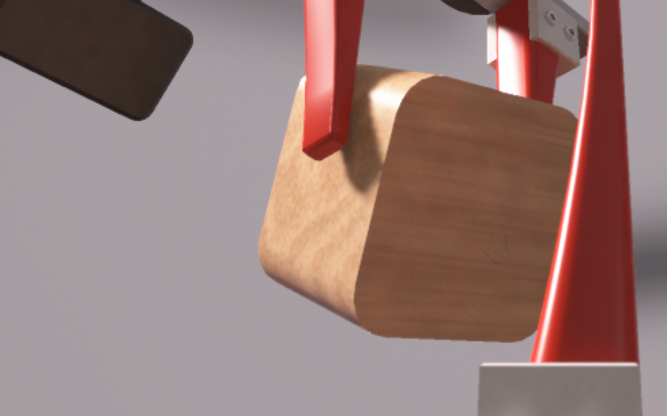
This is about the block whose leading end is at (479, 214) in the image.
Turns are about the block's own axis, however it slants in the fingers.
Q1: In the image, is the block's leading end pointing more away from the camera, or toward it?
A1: Toward
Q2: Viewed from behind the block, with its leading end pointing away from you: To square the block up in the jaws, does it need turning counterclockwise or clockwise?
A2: Counterclockwise
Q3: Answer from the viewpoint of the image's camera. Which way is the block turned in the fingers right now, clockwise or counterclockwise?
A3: Counterclockwise
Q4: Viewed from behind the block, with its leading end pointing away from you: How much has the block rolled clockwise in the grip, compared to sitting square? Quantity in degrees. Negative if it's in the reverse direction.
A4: 15
